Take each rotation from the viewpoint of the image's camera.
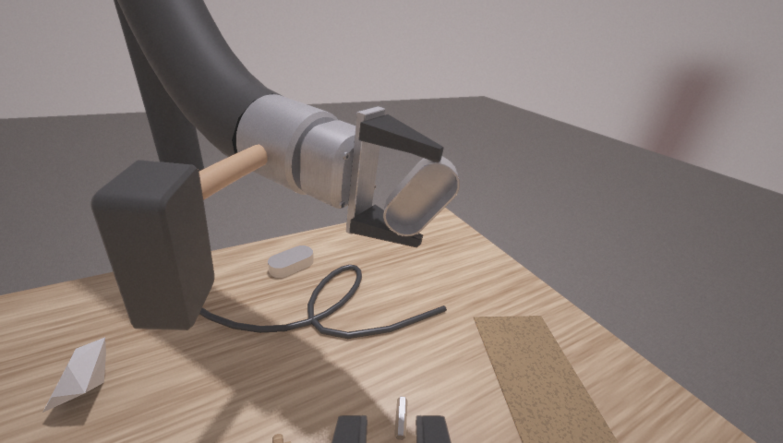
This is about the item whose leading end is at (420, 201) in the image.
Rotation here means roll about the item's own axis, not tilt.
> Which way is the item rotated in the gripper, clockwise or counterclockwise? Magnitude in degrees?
Clockwise, 30°
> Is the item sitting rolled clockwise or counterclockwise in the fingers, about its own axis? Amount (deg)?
Clockwise, 30°
